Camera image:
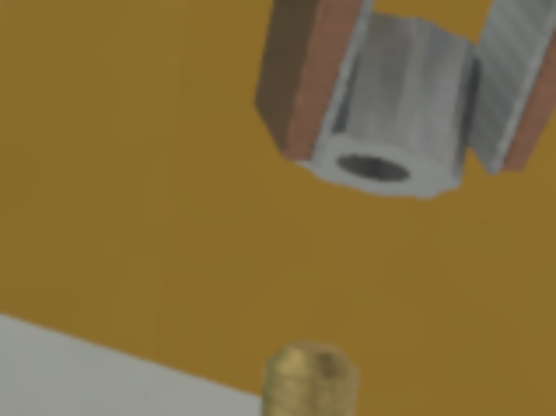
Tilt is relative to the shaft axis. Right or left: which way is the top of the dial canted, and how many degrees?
Right, 5.4 degrees

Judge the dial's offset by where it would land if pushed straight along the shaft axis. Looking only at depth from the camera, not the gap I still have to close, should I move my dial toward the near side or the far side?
Toward the near side.

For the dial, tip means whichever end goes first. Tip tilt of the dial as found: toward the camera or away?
As found, the tip is tilted 24.0° toward the camera.

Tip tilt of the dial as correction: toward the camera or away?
As correction, the tip should be tilted 24.0° away from the camera.

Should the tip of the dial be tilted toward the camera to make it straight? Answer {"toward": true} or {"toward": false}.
{"toward": false}

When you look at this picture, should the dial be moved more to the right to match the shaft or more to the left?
left

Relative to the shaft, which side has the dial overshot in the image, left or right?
Right
